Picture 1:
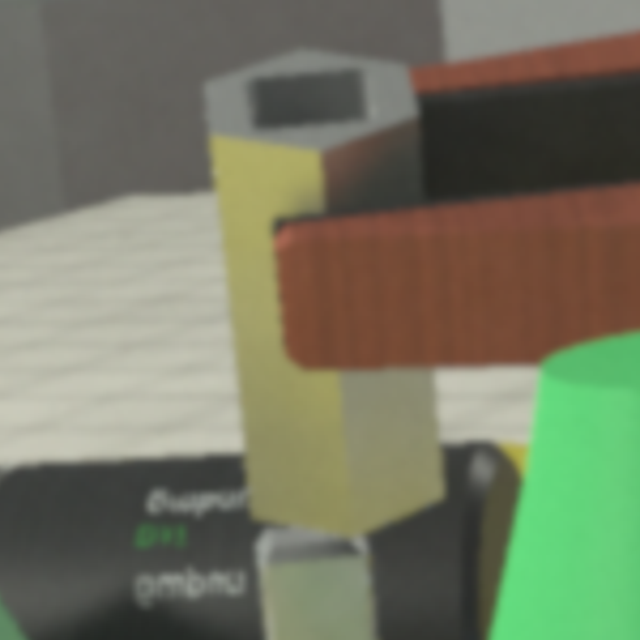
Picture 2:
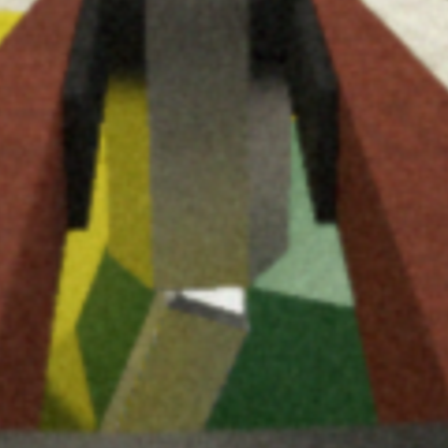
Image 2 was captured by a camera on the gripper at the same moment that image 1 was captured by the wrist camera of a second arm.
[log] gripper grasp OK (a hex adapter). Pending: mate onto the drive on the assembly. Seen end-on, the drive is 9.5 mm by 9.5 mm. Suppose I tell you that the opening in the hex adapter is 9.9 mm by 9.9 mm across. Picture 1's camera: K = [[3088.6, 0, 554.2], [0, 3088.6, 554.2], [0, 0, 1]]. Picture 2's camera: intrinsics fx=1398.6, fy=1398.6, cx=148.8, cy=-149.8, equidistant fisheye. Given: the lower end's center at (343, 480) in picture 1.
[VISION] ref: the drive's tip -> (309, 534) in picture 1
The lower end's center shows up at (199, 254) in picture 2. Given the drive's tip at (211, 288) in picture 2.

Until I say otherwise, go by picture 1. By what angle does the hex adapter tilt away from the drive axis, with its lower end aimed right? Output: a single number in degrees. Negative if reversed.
-0.6
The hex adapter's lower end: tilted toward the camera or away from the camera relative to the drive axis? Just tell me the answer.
away
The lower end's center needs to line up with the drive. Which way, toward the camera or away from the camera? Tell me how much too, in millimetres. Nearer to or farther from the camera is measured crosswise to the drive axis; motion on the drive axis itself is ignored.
away, 3.3 mm
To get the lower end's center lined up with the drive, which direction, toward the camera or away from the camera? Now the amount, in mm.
away, 3.3 mm
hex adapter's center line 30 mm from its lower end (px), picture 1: (316, 170)
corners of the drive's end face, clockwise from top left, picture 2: (177, 261), (243, 281), (246, 316), (177, 295)
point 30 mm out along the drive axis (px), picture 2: (312, 45)
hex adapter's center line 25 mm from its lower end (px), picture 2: (196, 31)
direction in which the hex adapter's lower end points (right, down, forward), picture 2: [0.02, 0.98, 0.19]
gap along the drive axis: 5.1 mm
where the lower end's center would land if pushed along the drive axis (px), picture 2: (182, 294)
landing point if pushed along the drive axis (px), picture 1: (349, 538)
